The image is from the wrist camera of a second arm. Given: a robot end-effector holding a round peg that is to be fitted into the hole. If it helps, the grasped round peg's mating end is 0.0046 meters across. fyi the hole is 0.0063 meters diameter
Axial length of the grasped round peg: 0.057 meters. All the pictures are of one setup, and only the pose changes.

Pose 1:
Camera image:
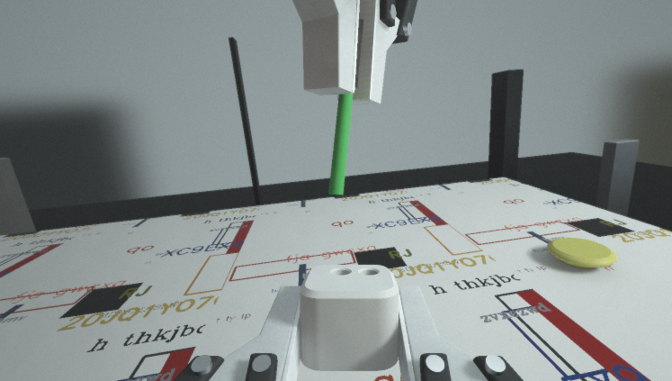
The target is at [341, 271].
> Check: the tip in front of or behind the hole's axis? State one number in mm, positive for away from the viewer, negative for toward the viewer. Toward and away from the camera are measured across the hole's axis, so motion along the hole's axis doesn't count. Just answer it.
-7.1
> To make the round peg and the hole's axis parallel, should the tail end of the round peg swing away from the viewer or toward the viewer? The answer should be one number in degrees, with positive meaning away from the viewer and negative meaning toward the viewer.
-9
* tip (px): [335, 194]
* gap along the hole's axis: 27.3 mm

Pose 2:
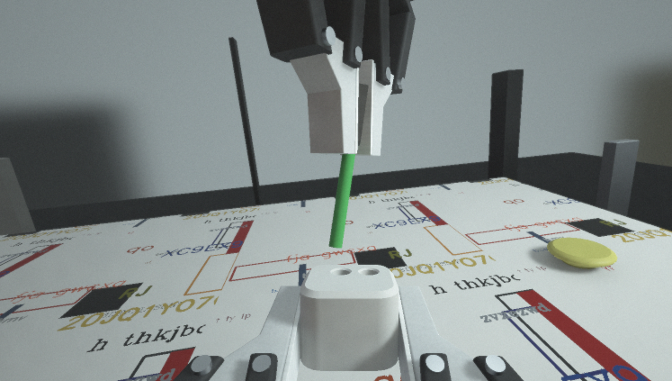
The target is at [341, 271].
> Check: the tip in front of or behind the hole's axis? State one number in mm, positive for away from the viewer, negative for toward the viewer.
+0.4
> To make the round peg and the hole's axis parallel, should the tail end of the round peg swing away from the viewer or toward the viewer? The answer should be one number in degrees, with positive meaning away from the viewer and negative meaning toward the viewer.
-7
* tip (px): [335, 246]
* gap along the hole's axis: 8.5 mm

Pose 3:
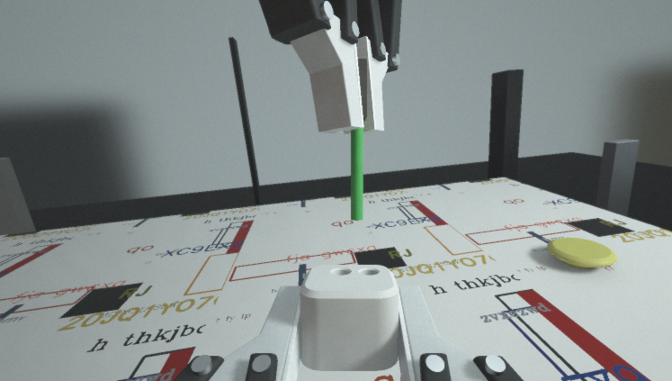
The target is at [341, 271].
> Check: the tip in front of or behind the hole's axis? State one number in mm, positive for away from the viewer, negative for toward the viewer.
+8.7
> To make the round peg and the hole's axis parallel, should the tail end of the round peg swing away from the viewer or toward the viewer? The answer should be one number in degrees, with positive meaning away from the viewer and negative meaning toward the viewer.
0
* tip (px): [356, 219]
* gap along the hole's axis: 16.6 mm

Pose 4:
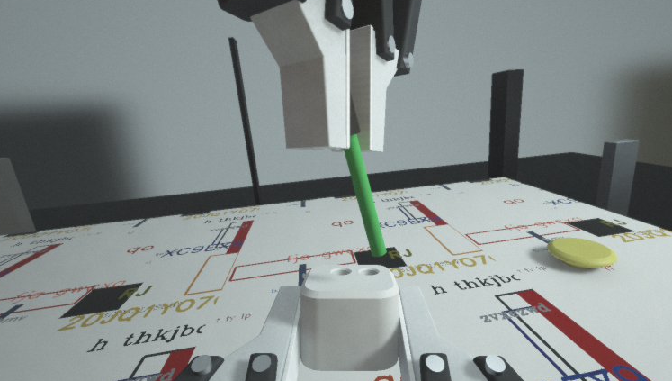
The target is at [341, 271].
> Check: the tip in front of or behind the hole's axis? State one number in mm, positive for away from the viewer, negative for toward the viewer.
-11.4
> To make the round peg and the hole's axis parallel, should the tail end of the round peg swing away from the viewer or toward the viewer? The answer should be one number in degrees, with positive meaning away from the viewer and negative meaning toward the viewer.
+9
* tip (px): [379, 253]
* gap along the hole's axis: 9.8 mm

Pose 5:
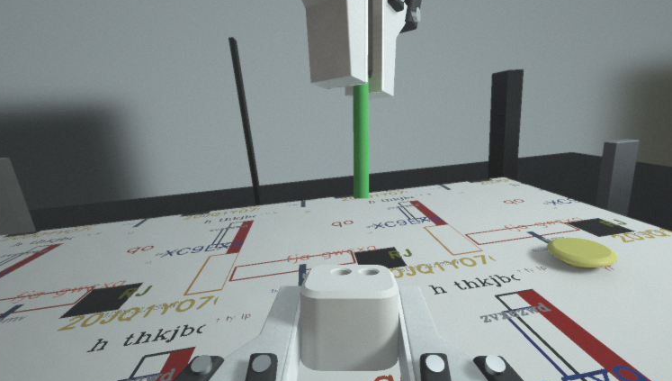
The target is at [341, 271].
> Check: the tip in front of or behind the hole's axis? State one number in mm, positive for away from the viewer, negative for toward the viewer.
-10.8
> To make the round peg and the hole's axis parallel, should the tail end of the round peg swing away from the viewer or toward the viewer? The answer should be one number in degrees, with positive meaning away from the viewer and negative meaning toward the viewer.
-1
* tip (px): [361, 198]
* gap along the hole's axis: 26.5 mm
